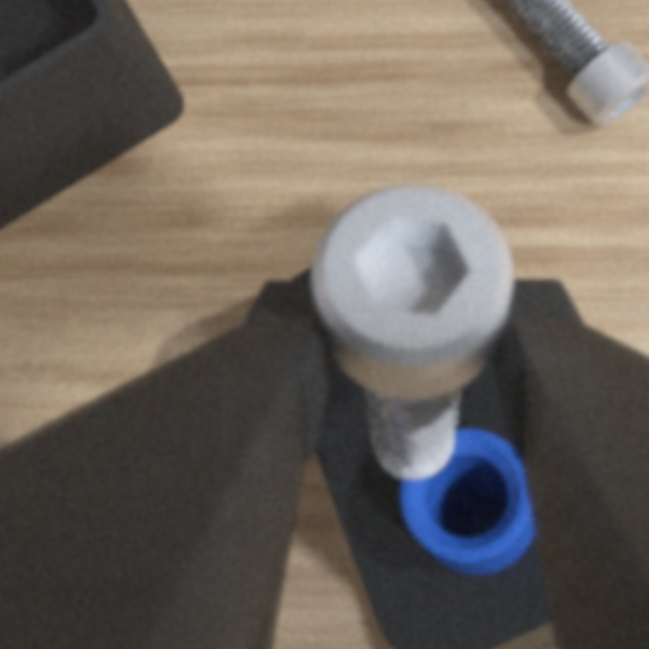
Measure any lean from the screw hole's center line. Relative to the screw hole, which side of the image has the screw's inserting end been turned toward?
Left
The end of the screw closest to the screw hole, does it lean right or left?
It leans left.
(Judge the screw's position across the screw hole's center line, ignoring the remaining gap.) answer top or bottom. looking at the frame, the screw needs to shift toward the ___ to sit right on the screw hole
bottom
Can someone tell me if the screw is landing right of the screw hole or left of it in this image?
It's landing left of it.
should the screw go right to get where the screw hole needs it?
yes
